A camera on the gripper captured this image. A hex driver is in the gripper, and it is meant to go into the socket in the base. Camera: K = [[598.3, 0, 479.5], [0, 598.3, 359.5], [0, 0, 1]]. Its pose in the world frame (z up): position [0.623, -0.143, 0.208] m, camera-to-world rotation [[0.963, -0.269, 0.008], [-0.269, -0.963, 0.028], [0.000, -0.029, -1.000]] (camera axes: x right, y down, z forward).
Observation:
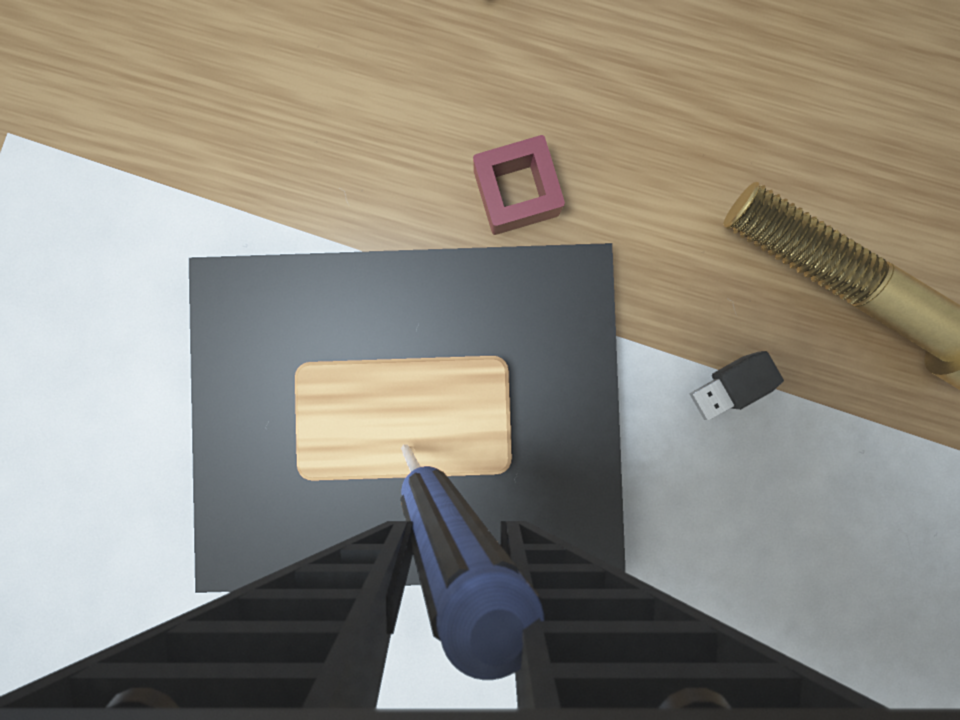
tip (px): (405, 448)
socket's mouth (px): (410, 451)
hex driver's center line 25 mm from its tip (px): (410, 457)
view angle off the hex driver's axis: 8°
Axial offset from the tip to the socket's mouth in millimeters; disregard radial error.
Can't tell exactly from nearly end-on: about 0 to 19 mm. A look from the side would settle it.
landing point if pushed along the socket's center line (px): (408, 445)
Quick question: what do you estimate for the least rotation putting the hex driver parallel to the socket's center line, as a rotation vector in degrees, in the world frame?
[-3, -10, 0]
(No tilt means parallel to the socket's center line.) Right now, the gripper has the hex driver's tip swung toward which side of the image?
Left
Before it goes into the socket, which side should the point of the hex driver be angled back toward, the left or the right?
It should be angled back toward the right.
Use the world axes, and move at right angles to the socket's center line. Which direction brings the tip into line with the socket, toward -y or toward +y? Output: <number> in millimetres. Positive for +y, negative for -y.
-2
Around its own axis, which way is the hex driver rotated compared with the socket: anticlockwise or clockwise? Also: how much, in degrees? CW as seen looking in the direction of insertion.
Unclear from this view: somewhere between 16° clockwise and 11° anticlockwise. A closer look or another angle would help.
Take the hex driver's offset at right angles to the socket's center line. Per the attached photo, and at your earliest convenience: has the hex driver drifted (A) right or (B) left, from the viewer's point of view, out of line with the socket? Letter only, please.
B
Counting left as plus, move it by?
-1 mm
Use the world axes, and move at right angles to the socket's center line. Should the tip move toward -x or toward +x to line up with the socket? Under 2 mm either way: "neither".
neither
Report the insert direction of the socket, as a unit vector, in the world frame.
[0.00, 0.00, -1.00]
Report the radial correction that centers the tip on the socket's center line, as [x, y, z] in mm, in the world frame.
[0.4, -2.1, 0.0]
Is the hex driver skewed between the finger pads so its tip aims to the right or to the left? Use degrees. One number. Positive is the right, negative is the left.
-10
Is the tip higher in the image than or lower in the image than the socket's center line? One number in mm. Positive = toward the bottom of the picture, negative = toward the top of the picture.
-2
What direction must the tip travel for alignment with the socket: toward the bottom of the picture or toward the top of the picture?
down
